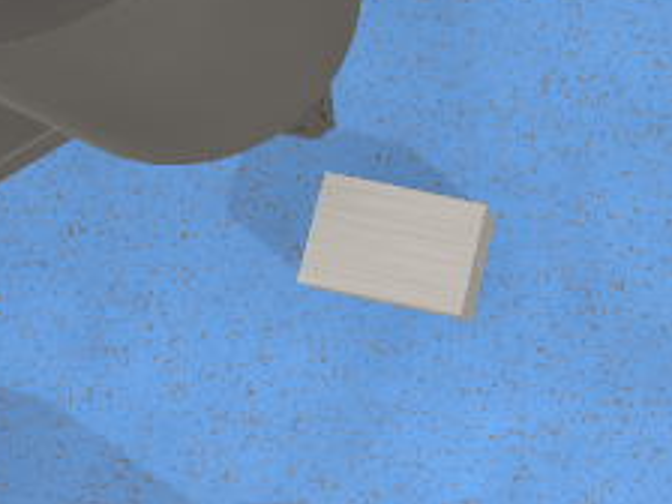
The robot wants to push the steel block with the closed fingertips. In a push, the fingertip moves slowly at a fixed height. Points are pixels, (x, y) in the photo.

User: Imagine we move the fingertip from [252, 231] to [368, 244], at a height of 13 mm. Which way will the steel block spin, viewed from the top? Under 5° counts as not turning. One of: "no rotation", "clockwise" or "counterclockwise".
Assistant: no rotation
